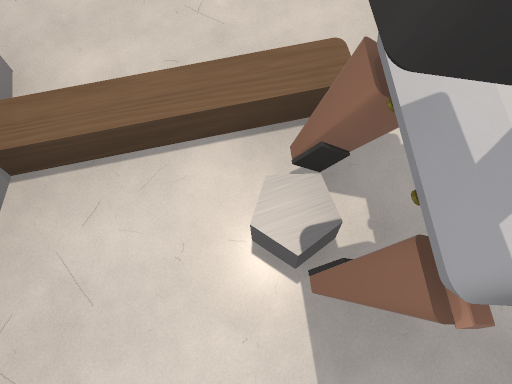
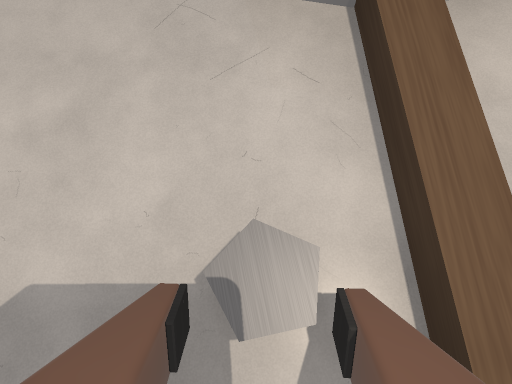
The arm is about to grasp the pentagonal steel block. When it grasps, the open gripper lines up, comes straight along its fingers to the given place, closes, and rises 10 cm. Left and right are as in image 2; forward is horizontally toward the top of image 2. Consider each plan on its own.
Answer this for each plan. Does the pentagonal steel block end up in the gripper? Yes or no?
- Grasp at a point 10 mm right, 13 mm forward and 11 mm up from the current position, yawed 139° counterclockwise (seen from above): No
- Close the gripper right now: Yes
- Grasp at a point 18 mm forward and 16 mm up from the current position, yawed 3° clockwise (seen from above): No
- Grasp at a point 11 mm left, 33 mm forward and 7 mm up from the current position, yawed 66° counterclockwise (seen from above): No
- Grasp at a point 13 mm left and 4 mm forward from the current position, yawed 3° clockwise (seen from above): No
